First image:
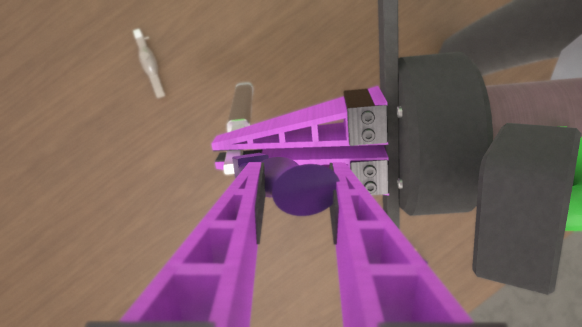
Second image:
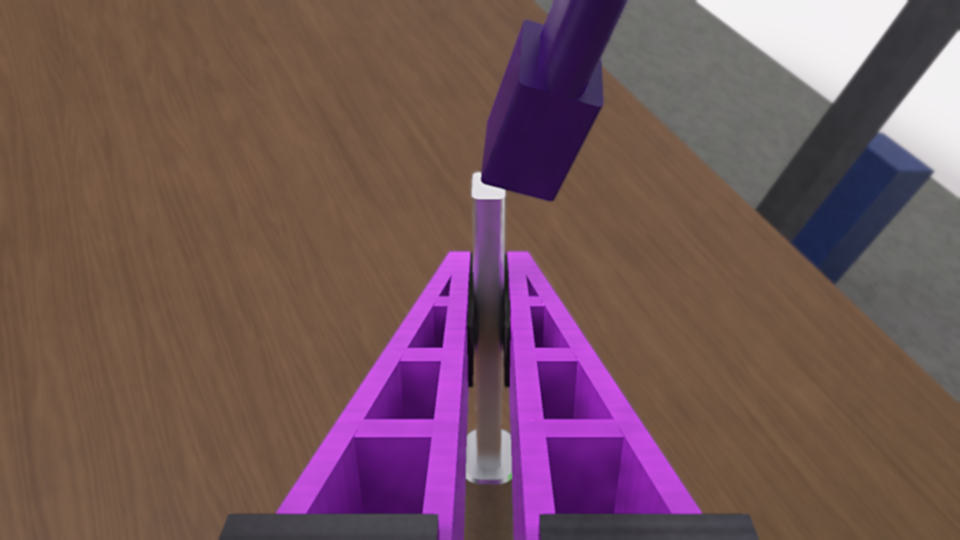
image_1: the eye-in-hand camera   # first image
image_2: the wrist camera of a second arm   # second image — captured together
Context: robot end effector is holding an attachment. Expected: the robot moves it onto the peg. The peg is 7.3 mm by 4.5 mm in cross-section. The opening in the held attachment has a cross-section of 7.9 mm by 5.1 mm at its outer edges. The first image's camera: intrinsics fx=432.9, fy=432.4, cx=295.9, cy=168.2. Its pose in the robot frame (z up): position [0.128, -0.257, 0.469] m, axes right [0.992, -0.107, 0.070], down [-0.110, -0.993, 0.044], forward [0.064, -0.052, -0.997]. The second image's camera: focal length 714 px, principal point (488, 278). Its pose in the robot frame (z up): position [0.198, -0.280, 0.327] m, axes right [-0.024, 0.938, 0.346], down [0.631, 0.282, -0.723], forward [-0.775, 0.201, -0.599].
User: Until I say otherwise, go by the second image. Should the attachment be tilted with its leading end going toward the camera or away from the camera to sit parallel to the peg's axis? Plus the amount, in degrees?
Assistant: 14° toward

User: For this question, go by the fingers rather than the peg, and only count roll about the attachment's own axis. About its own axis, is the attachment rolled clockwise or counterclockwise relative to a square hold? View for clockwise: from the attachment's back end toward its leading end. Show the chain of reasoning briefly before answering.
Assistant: Across its leading end, its midline runs from (483, 151) to (554, 170)
Square in the fingers, that would run from (483, 148) to (554, 173)
So it's rolled about 7° counterclockwise
Answer: counterclockwise

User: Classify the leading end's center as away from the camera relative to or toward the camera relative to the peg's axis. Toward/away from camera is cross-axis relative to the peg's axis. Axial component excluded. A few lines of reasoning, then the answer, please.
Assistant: The second image: leading end at (519, 160), peg at (488, 185)
The first image: leading end at (247, 165), peg at (232, 168)
Let g be the gap along the axis, d the offset away from the second image's camera, and s the offset to the right in the second image
s ≈ 4.0 mm
In the second image it looks 3.0 mm out along the axis: 0.86 g + 0.5 d - 0.01 s = 3.0
In the first image it looks 6.1 mm across the axis (right is positive): -0.96 d - 0.27 s = 6.1
Solving: g = 7.9 mm, d = -7.5 mm
Answer: toward

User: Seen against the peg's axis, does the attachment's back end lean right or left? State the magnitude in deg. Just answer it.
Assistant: 16° right
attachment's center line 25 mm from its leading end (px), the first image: (259, 170)
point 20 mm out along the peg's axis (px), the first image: (229, 188)
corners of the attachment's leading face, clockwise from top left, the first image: (231, 156), (260, 152), (263, 174), (234, 178)
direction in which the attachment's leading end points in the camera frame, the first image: [-0.28, -0.08, 0.96]
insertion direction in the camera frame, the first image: [-0.08, -0.39, 0.92]
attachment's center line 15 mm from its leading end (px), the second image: (561, 61)
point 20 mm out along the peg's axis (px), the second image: (488, 42)
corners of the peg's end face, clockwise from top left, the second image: (473, 172), (504, 172), (505, 198), (471, 198)
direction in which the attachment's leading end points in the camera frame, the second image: [-0.28, 0.59, 0.76]
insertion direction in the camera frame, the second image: [0.00, 0.79, 0.61]
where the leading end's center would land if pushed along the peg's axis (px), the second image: (517, 214)
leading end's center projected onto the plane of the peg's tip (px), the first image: (248, 158)
